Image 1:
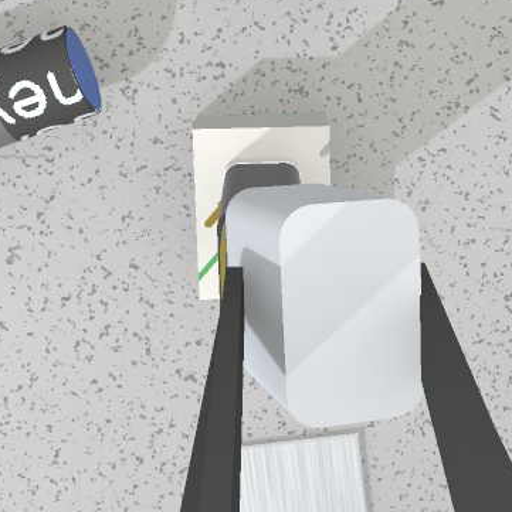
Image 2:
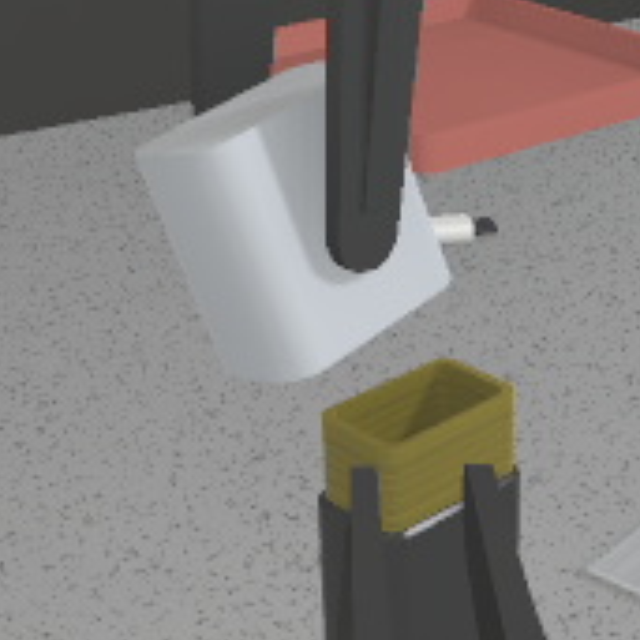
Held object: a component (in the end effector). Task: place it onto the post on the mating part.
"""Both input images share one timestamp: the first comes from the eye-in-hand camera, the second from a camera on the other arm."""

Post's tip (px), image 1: x=263, y=303
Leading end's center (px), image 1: x=286, y=276
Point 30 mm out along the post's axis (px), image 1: x=263, y=381
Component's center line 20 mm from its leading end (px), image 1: x=327, y=298
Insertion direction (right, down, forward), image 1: [-0.01, -0.23, 0.97]
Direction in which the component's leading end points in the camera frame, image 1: [-0.27, -0.04, 0.96]
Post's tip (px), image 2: x=418, y=401
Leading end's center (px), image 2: x=339, y=325
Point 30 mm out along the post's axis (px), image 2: x=415, y=191
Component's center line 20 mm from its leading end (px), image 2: x=284, y=184
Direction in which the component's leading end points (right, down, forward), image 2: [0.34, 0.89, 0.31]
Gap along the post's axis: 13.3 mm
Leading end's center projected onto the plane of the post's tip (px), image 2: x=342, y=416
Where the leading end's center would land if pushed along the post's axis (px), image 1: x=285, y=249
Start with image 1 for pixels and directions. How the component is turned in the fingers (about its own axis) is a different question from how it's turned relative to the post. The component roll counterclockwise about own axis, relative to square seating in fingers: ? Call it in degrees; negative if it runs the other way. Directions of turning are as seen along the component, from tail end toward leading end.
+1
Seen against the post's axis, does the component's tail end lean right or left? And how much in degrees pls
Right, 15°
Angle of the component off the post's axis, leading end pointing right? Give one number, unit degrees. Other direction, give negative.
-15
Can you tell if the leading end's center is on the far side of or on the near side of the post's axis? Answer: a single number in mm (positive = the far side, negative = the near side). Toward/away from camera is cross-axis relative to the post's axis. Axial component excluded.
-10.0
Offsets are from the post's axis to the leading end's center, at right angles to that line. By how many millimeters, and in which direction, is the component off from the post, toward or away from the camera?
10.0 mm toward the camera
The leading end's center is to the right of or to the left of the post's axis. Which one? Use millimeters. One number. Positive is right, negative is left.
+4.1
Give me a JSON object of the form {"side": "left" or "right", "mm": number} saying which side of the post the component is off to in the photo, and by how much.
{"side": "right", "mm": 4.1}
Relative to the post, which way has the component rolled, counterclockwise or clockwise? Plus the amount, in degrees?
0°
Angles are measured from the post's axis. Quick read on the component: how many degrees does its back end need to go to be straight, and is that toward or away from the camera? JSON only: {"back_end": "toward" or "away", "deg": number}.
{"back_end": "away", "deg": 11}
